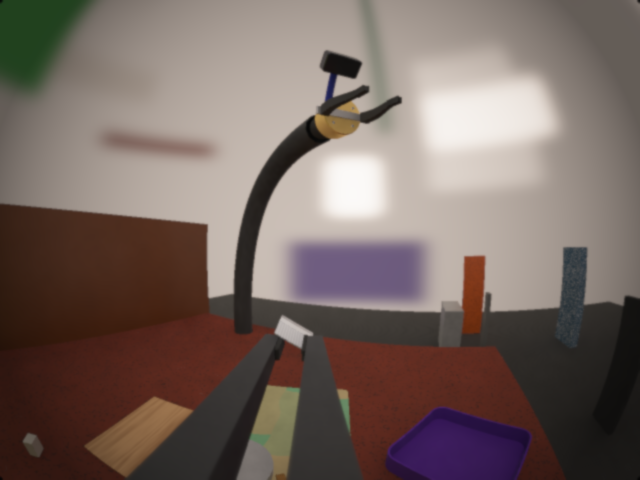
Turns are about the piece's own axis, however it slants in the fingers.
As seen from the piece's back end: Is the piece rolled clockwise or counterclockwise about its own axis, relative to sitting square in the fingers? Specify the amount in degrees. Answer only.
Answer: clockwise, 32°
